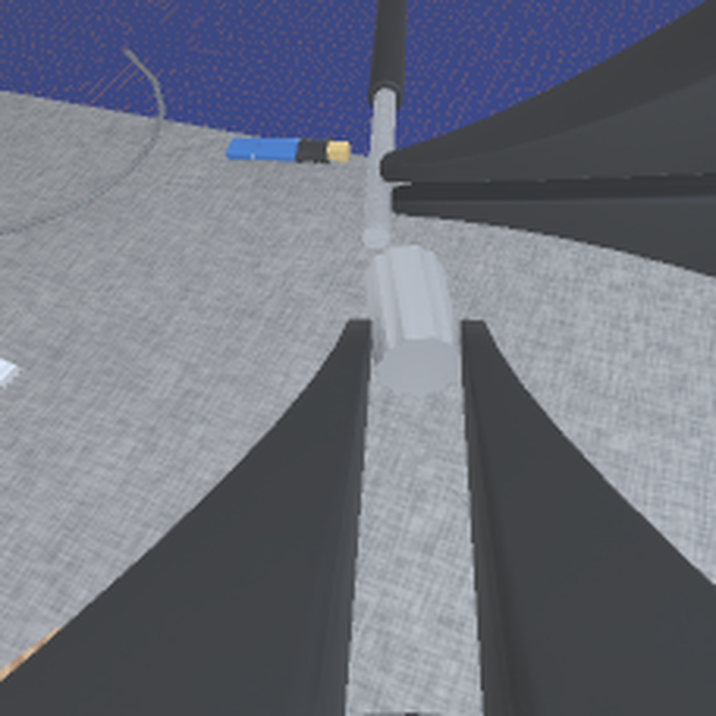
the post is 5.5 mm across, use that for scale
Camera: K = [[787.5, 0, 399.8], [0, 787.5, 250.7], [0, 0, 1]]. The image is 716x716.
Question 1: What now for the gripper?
Tilt the grasped workpiece's tail end 8 deg left, pivoting on its leading end. Shift the grasped workpiece 0.0057 m left and 0.0020 m away from the camera. Then push it straight on.
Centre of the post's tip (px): [375, 238]
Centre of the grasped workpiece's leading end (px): [403, 274]
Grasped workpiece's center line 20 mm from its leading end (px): [418, 356]
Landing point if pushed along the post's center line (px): [404, 231]
